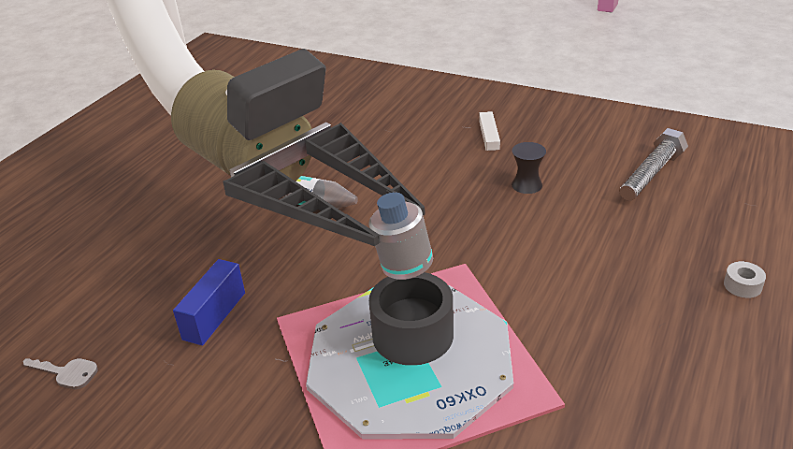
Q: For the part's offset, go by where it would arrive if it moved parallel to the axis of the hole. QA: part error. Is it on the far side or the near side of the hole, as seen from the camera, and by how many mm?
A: Far side, 5.3 mm
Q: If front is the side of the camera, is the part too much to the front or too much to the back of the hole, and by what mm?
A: Too much to the back, 5.3 mm.
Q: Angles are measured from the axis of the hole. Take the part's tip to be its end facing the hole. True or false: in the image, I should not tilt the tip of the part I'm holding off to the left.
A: False
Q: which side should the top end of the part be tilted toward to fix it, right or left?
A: right
